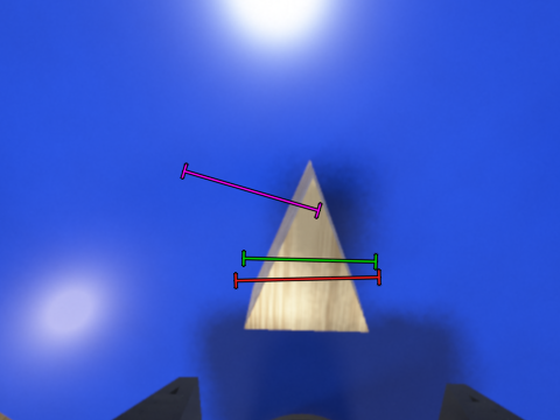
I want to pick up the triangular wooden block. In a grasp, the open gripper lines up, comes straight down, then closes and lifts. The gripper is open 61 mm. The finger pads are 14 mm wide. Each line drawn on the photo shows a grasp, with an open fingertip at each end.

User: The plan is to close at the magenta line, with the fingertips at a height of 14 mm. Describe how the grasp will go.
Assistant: A finger hits the triangular wooden block on the way in.
